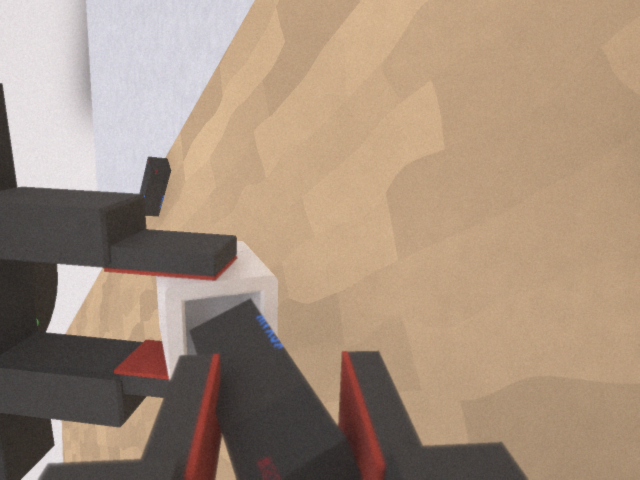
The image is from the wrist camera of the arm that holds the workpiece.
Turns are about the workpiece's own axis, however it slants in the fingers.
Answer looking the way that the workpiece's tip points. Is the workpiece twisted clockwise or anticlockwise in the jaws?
Anticlockwise
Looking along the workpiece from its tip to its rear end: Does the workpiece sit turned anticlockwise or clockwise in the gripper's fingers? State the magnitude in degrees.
Clockwise, 23°
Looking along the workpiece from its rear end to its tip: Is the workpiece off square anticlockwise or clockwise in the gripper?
Anticlockwise
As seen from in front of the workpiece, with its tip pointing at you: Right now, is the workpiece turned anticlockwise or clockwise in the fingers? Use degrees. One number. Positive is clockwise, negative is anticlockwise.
23
